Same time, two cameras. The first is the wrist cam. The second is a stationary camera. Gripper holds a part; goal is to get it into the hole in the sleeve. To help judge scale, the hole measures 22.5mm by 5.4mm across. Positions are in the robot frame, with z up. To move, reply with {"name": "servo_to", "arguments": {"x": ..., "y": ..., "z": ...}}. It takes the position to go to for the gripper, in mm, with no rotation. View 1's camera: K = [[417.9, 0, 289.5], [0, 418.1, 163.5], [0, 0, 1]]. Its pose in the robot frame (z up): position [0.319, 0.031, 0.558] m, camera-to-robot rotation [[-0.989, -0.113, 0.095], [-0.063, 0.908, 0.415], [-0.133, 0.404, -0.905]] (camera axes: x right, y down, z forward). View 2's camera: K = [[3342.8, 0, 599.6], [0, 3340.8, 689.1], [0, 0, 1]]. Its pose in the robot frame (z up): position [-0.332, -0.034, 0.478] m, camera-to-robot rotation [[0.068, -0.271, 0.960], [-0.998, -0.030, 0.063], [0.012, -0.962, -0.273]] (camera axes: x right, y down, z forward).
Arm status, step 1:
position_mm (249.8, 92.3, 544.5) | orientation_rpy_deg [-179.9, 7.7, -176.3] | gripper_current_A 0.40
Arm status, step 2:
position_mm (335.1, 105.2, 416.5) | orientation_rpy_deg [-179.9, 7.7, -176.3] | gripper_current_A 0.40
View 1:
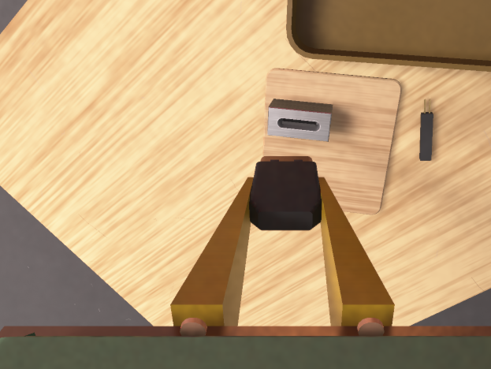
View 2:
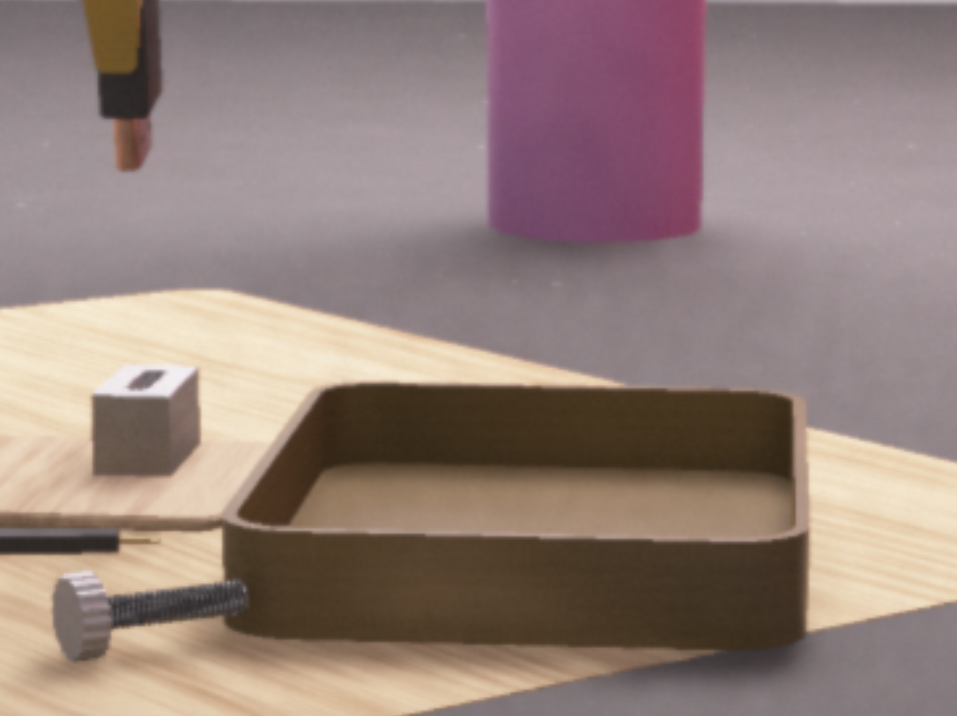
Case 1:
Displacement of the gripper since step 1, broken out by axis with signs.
(85.3, 12.9, -128.0)
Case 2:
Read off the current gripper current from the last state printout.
0.40 A
